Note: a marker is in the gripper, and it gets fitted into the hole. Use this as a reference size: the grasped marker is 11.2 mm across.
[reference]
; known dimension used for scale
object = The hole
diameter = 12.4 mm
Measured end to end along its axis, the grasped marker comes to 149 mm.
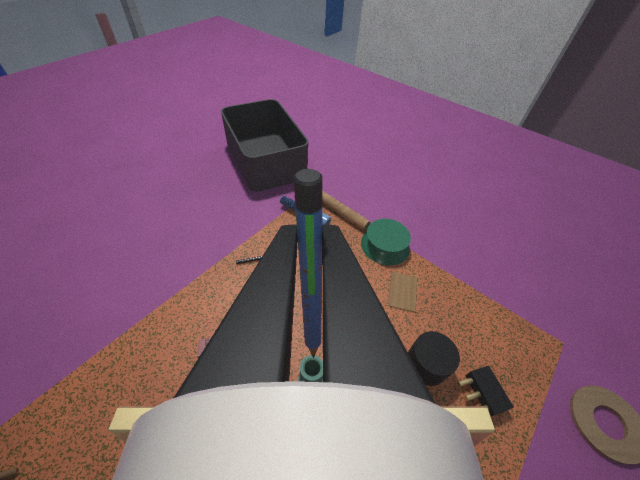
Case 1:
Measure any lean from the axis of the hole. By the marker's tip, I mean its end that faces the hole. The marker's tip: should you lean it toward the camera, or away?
away
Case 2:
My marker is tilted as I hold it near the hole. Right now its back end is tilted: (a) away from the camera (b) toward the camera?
a
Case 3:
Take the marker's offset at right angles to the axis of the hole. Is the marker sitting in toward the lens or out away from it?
in
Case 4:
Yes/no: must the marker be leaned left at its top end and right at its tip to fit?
no
